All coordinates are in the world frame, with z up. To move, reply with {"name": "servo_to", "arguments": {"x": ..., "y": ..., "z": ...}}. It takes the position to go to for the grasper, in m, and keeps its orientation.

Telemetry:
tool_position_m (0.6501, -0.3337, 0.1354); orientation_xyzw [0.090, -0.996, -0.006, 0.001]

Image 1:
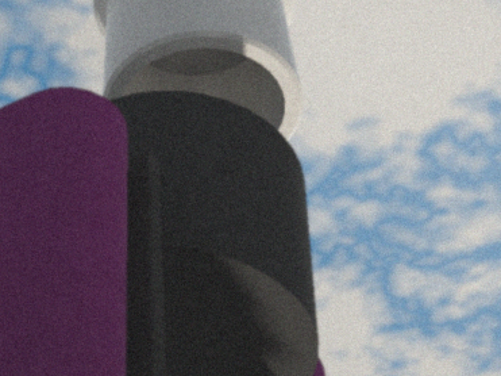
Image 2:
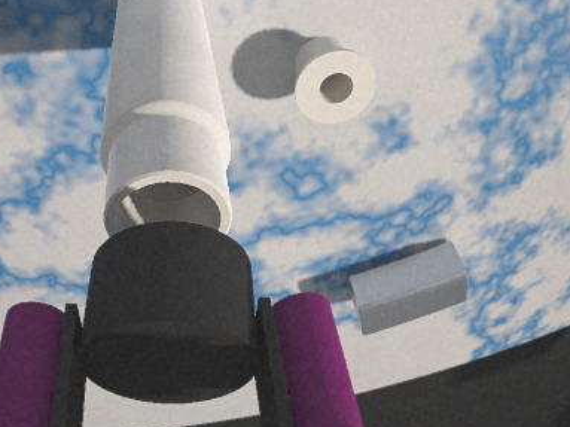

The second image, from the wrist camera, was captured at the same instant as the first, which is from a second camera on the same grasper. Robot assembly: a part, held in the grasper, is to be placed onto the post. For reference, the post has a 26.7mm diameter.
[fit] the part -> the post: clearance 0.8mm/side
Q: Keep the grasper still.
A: {"name": "servo_to", "arguments": {"x": 0.6501, "y": -0.3337, "z": 0.1354}}
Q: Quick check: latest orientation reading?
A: [0.090, -0.996, -0.006, 0.001]
